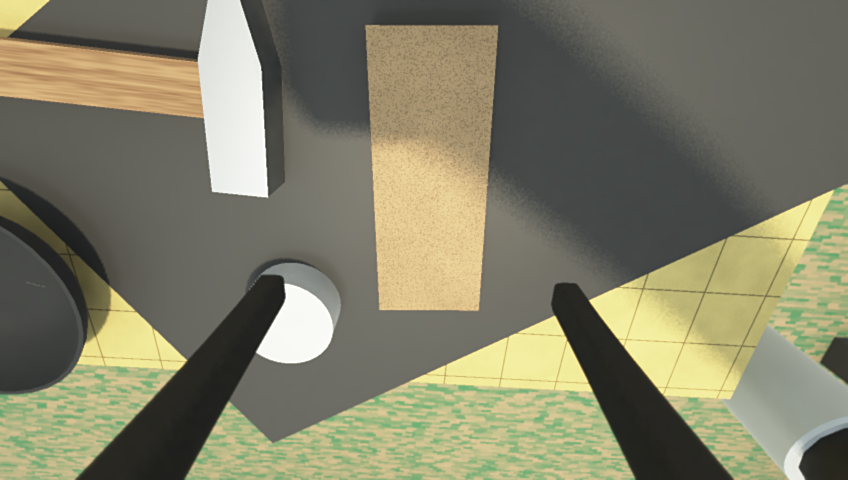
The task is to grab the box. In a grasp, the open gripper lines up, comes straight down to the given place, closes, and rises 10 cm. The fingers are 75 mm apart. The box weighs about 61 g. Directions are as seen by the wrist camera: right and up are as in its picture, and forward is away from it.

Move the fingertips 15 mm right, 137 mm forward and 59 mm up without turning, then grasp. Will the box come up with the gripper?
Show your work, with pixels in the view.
Open fingertips: [385, 165] and [507, 168]
Their height above the table: 9 mm
Way in: a finger hits the box at [381, 162].
Answer: No

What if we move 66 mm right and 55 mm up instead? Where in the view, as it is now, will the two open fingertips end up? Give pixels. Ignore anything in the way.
[522, 89] and [788, 97]

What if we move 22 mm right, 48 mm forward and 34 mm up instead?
[381, 189] and [569, 194]

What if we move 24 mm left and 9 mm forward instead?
[216, 284] and [465, 291]

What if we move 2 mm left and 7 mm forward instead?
[285, 284] and [536, 291]

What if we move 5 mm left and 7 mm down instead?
[267, 311] and [535, 318]

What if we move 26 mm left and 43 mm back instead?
[50, 316] and [481, 328]

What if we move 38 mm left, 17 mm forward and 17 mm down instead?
[185, 335] and [419, 341]
